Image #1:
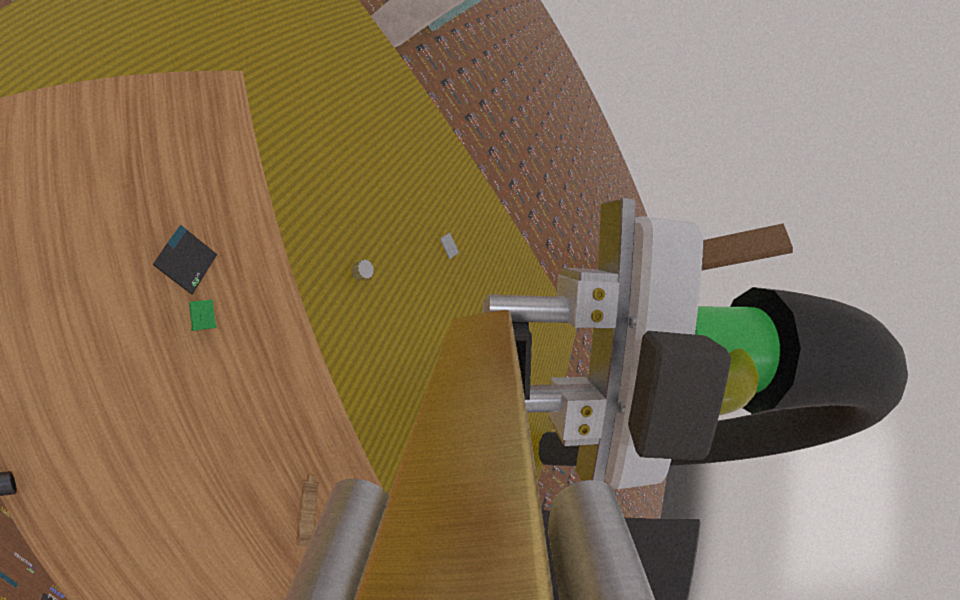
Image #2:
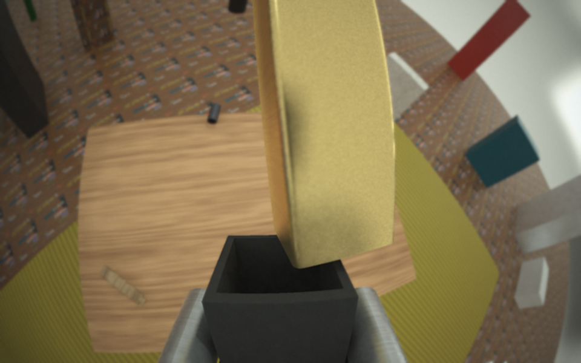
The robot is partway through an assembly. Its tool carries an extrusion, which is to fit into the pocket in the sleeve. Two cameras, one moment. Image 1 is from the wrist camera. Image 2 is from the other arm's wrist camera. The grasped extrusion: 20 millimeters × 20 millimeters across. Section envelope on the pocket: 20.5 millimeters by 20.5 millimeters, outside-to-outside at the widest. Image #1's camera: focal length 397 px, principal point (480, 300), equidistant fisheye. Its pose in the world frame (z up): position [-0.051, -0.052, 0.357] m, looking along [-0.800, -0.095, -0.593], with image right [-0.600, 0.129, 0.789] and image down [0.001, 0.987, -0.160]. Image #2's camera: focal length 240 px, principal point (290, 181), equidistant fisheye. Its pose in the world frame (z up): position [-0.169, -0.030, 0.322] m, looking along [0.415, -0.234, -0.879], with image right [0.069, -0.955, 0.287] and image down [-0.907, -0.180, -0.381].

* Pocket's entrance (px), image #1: (496, 369)
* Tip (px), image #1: (485, 342)
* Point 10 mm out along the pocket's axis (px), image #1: (497, 378)
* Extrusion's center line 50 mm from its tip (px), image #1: (480, 416)
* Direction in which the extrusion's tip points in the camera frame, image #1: [0.03, -0.23, 0.97]
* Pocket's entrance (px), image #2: (278, 260)
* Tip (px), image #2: (328, 235)
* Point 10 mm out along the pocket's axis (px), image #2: (276, 212)
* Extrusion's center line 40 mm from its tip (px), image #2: (311, 37)
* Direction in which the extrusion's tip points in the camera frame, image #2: [0.09, 0.98, 0.20]
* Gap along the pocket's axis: 3.1 mm
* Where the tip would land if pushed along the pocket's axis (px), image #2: (328, 248)
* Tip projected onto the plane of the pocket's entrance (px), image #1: (485, 339)
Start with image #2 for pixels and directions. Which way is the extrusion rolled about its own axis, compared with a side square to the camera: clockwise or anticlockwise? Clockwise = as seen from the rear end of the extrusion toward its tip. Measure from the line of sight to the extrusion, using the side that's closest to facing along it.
Anticlockwise
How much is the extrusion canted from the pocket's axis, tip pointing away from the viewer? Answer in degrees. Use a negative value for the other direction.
-1
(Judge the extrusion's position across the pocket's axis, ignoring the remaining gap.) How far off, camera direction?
5.2 mm too far from the camera.
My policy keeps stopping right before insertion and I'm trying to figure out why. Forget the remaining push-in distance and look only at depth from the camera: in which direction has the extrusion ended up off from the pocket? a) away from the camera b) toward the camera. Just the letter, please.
a
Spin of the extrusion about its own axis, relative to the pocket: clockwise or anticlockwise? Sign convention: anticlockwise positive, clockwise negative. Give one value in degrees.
10
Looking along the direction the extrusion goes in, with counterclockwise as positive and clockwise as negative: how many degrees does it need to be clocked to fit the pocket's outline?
-10°
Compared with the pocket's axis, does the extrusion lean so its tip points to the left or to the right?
Right
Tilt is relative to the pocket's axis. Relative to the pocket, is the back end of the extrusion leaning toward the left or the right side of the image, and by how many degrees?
Toward the left side, 5 degrees
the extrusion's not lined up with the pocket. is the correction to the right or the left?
to the left
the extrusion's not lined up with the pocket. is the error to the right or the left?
to the right
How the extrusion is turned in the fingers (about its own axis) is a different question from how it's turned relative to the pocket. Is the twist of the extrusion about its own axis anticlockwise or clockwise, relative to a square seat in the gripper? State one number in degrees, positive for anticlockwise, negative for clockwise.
10
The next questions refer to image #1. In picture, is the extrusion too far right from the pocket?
No
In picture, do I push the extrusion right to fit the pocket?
Yes
